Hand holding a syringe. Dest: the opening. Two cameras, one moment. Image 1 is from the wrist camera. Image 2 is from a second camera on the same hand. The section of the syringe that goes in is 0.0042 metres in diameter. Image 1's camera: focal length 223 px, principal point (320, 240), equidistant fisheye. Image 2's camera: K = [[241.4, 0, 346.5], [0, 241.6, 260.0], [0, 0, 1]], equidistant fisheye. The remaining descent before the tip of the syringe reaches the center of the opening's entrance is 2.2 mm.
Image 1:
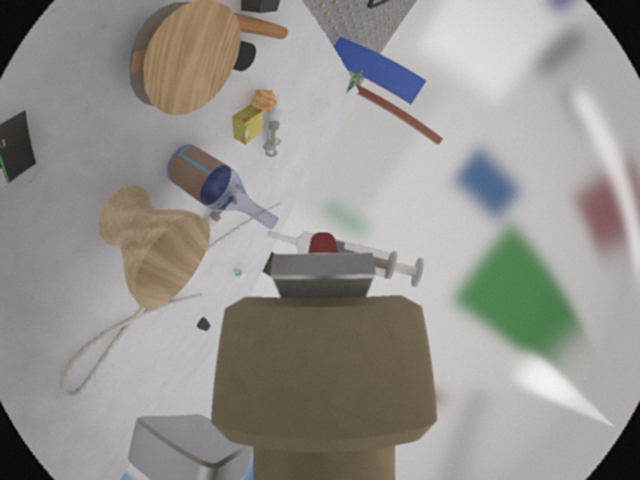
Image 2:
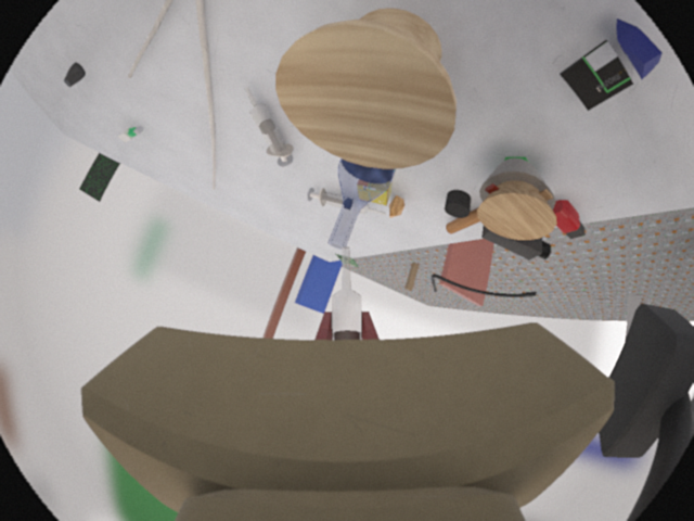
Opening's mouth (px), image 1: (274, 223)
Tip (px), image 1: (268, 233)
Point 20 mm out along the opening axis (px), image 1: (301, 240)
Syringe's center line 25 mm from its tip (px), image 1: (308, 244)
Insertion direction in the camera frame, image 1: [-0.84, -0.54, 0.00]
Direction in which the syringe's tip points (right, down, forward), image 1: [-0.95, -0.24, 0.21]
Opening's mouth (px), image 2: (336, 246)
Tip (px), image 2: (346, 247)
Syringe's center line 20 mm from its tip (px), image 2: (346, 293)
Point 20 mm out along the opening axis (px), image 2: (321, 284)
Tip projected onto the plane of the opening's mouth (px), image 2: (347, 242)
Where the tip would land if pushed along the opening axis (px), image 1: (264, 231)

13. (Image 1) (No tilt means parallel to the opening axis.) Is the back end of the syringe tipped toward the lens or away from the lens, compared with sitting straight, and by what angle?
Toward the lens, 14°

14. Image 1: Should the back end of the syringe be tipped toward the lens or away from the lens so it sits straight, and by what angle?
Away from the lens, 14°

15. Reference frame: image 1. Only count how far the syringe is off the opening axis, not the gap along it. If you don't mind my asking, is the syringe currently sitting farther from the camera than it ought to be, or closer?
closer

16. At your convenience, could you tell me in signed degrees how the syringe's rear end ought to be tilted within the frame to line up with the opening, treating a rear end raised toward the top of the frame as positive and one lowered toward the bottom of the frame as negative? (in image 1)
-17°

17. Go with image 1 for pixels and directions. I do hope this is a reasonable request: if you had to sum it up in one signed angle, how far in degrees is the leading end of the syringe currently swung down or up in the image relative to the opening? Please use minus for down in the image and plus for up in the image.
-17°

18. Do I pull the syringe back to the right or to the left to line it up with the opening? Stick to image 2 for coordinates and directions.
left

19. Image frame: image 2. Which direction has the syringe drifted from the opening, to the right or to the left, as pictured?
It has drifted to the right.
